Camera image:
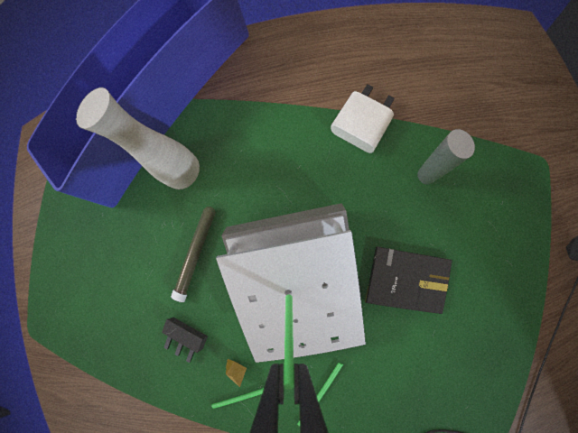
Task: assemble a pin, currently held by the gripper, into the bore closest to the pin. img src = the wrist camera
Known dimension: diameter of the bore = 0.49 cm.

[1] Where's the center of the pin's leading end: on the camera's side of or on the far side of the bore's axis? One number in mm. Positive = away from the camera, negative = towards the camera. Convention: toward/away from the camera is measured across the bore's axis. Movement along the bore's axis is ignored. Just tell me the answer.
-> 0.6
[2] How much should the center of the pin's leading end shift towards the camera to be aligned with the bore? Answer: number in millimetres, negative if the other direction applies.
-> 0.6
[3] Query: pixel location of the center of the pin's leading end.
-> (288, 297)
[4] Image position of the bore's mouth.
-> (288, 292)
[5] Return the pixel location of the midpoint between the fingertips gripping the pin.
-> (288, 365)
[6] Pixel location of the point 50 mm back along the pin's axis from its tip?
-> (288, 355)
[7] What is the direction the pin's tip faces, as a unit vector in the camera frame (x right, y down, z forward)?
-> [0.00, -0.32, 0.95]
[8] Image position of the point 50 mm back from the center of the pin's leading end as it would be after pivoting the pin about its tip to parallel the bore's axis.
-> (288, 354)
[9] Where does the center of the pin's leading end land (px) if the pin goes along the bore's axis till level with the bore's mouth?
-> (289, 293)
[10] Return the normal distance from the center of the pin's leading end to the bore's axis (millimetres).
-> 0.8 mm
